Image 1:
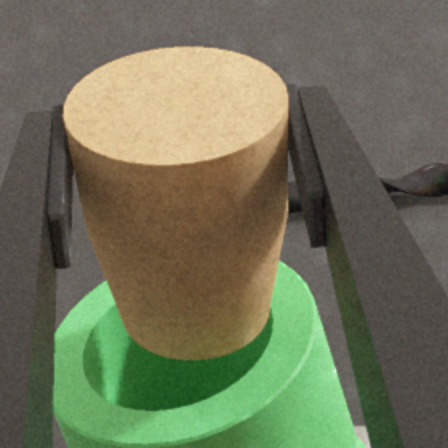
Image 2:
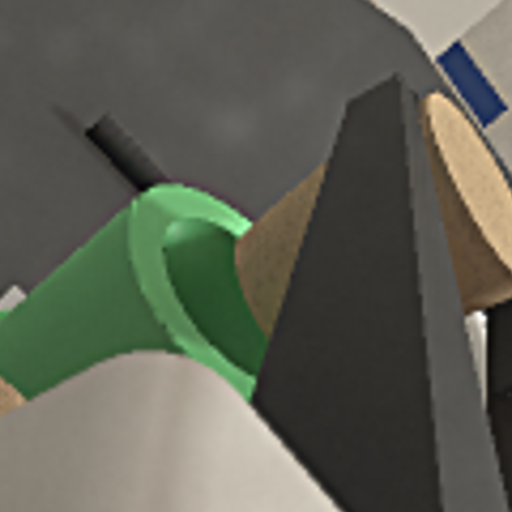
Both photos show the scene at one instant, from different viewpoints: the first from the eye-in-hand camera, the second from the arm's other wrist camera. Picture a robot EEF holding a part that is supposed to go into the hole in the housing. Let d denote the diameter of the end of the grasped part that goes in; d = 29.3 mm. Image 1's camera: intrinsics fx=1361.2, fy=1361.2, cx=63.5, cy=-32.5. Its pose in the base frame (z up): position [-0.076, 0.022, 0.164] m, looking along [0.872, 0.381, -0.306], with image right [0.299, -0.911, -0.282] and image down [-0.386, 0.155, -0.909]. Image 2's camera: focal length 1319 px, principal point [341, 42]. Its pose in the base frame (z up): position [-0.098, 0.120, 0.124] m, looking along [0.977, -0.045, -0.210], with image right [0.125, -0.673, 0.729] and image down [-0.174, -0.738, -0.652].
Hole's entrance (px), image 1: [176, 337]
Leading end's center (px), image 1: [195, 309]
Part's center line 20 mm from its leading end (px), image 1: [184, 198]
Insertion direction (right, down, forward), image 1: [0.31, 0.87, 0.39]
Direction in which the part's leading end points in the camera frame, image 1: [0.12, 0.90, 0.42]
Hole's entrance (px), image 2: [237, 298]
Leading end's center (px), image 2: [277, 298]
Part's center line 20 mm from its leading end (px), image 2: [389, 238]
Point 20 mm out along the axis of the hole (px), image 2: [332, 219]
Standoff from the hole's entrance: 4.3 mm
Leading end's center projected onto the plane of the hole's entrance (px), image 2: [257, 314]
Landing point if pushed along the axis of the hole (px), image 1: [202, 331]
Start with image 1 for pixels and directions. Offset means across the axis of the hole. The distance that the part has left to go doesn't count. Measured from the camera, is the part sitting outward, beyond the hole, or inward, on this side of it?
Inward
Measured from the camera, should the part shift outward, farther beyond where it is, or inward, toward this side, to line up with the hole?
Outward
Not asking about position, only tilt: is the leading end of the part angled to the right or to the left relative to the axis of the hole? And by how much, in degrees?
11° left
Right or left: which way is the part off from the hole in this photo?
It's off to the right.
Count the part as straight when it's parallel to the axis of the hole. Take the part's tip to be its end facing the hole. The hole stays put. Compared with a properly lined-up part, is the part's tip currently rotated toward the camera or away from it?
The tip is rotated 2° away from the camera.
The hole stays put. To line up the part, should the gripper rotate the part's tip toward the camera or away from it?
Rotate the tip 2° toward the camera.
